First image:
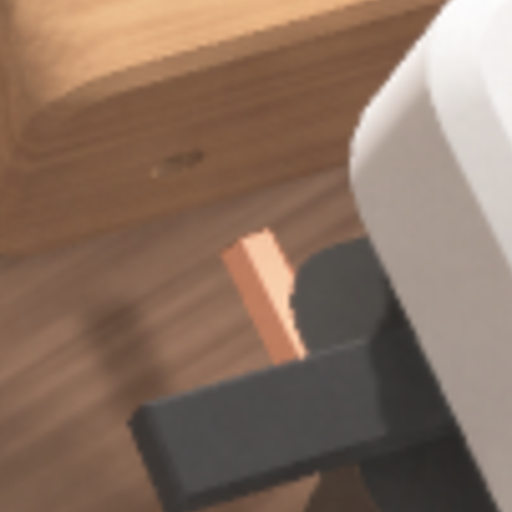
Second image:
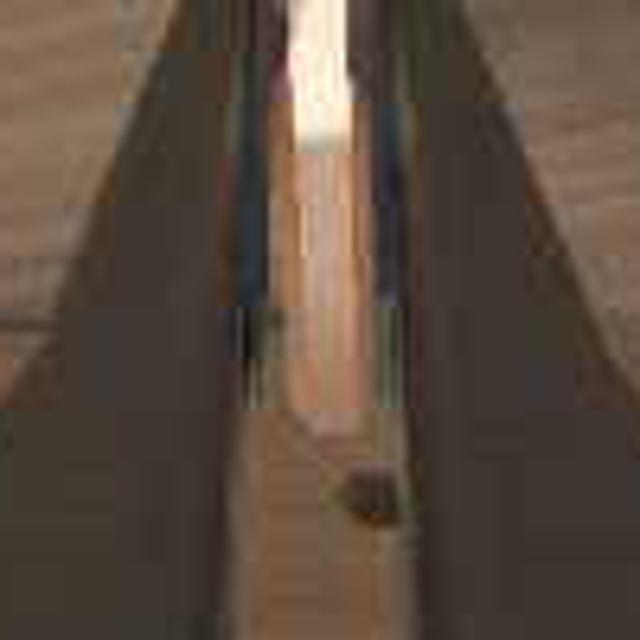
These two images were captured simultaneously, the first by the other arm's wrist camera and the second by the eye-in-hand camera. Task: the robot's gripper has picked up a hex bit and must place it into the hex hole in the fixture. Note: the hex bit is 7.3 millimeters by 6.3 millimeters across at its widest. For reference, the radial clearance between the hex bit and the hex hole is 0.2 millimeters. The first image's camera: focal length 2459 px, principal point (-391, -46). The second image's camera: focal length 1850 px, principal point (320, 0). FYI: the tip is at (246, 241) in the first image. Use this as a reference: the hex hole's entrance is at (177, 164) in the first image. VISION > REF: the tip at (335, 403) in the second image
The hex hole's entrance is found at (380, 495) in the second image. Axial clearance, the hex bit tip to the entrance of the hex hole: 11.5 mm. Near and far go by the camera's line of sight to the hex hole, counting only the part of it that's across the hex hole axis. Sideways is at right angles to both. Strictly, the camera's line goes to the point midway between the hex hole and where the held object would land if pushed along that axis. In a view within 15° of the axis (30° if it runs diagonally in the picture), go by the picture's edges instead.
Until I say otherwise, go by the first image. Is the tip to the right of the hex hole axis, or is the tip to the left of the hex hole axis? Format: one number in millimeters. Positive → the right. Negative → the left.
3.6
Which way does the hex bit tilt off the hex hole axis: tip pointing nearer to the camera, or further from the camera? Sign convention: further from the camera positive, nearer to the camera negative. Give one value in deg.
-1
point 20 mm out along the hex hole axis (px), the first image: (245, 315)
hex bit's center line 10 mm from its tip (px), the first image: (284, 317)
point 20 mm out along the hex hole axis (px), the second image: (385, 328)
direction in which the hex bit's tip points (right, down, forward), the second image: [0.03, 0.80, 0.60]
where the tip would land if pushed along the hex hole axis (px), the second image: (334, 496)
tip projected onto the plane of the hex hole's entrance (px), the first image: (207, 156)
